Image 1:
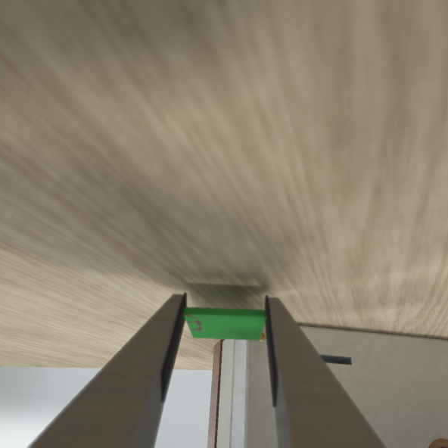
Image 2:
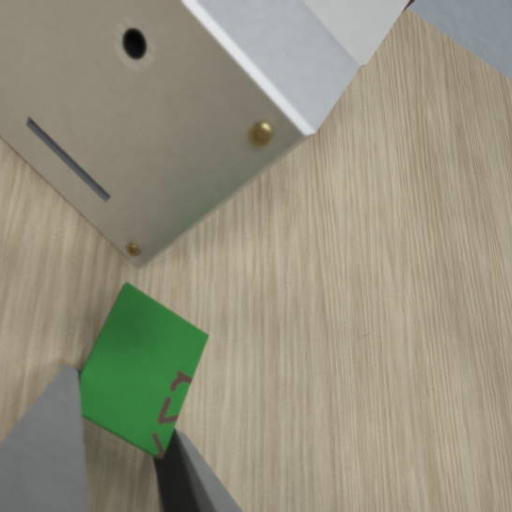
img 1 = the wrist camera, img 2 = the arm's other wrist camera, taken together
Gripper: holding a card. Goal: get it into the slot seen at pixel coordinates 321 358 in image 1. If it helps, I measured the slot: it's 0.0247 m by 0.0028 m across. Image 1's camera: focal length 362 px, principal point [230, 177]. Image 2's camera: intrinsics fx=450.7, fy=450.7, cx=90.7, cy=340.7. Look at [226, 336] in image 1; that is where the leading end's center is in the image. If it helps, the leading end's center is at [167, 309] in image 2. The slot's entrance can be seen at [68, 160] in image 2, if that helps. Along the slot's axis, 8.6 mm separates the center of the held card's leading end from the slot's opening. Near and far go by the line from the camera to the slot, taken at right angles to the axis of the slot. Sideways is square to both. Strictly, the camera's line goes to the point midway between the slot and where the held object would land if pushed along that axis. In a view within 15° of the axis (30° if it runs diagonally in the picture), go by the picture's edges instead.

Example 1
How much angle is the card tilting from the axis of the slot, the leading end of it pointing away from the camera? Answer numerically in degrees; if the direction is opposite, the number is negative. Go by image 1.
9.6
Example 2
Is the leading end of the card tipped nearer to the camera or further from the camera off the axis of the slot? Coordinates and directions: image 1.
further
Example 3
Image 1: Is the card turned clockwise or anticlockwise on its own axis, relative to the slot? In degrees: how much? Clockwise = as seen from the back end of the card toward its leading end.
anticlockwise, 0.6°
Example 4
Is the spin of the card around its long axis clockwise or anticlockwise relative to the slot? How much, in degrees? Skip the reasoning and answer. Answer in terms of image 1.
anticlockwise, 0.6°
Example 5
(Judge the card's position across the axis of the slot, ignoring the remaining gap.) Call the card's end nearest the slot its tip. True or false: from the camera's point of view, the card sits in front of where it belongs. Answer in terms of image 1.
True
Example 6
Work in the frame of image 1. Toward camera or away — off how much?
33.4 mm toward the camera.
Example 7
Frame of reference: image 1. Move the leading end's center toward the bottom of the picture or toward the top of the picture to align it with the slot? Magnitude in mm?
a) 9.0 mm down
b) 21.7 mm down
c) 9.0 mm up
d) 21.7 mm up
b
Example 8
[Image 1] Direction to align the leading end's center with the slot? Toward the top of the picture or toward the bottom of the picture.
down
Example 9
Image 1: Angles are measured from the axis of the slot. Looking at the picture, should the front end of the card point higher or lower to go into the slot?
higher
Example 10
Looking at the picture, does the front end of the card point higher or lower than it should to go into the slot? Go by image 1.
lower
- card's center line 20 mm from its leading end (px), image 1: [225, 322]
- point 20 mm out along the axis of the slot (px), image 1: [344, 350]
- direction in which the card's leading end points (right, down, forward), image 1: [0.01, 0.58, 0.82]
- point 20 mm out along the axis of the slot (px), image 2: [11, 212]
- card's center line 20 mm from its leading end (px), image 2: [135, 383]
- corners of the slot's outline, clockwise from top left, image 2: [28, 116], [110, 196], [105, 202], [25, 124]
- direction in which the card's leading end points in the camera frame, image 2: [0.41, -0.83, 0.37]
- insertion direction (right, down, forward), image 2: [0.56, -0.71, 0.43]
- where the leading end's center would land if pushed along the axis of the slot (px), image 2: [184, 285]
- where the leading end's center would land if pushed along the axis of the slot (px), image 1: [222, 340]
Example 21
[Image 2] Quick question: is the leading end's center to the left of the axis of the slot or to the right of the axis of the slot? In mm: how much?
right, 39.5 mm
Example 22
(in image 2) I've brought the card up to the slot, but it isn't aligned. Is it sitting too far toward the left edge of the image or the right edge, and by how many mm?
The right edge, 39.5 mm
